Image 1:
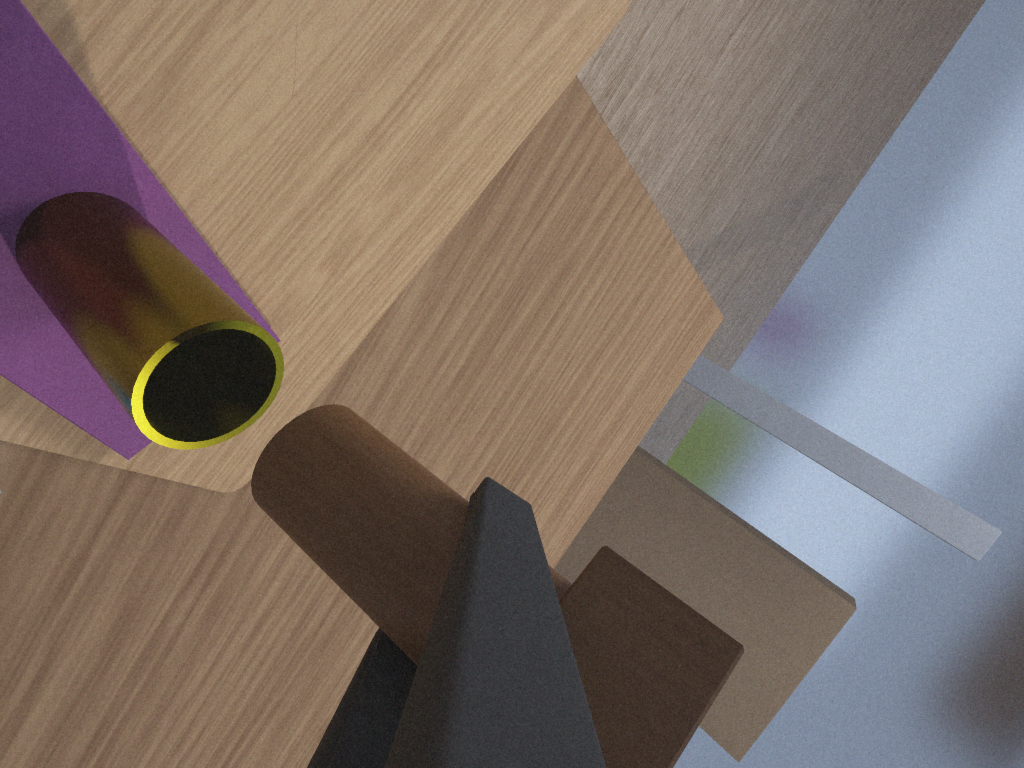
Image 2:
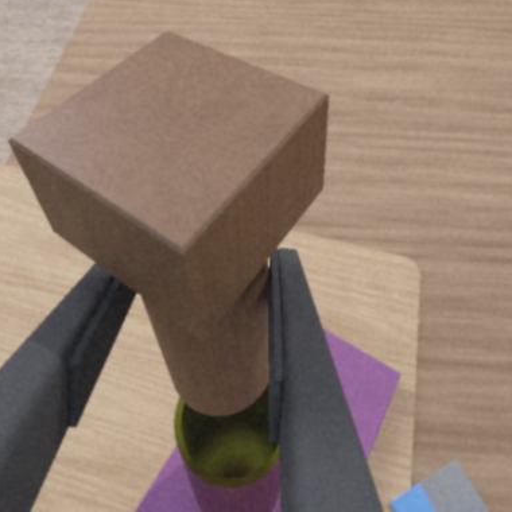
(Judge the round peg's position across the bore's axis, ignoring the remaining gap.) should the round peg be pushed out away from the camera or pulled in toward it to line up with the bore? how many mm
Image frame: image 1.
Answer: pulled in toward the camera, 2.7 mm
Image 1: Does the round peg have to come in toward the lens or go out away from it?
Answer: in
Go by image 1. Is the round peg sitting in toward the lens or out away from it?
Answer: out
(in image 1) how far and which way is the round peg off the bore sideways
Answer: 4.2 mm right
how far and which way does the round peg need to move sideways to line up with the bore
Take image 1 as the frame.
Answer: 4.2 mm left
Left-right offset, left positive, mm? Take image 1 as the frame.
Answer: -4.2 mm
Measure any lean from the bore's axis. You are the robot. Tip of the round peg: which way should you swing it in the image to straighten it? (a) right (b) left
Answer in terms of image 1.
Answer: a
